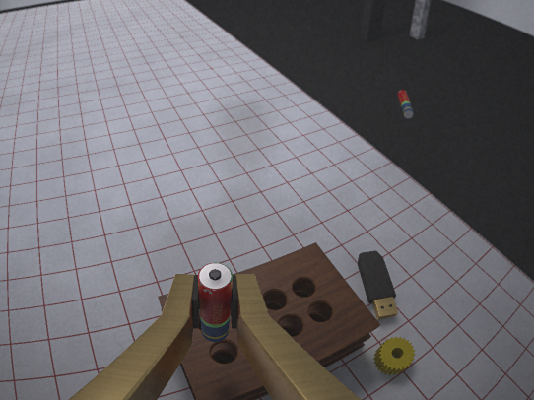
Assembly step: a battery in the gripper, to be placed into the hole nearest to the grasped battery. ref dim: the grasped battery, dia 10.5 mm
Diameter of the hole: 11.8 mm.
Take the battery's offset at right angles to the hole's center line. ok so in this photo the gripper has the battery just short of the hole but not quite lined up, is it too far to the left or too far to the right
too far to the left

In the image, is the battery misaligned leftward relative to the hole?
Yes
